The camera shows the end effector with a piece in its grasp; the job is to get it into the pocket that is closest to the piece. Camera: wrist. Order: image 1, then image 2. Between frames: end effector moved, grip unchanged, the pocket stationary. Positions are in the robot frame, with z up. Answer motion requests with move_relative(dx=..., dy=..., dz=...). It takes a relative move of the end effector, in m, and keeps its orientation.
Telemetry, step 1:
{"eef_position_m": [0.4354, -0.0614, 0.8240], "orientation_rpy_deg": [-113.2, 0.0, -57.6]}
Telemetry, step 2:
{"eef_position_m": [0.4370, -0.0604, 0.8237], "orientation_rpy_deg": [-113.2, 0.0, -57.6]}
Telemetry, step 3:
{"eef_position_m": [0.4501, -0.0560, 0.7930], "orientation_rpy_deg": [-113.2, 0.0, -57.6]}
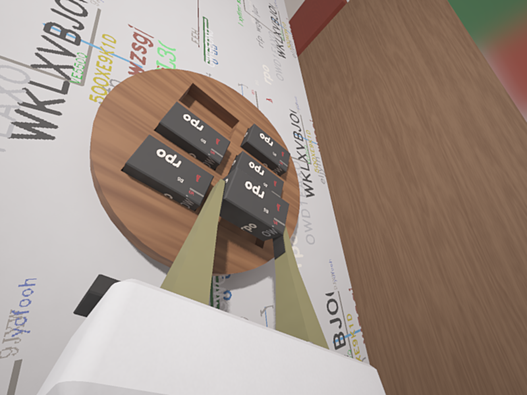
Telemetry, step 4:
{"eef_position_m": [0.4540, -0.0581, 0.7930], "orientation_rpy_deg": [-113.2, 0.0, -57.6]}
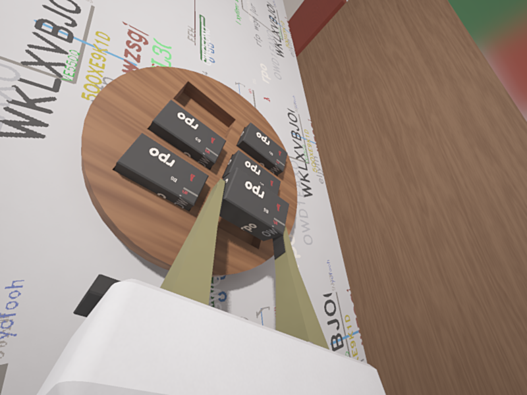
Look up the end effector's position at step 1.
[0.4354, -0.0614, 0.8240]
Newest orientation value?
[-113.2, 0.0, -57.6]
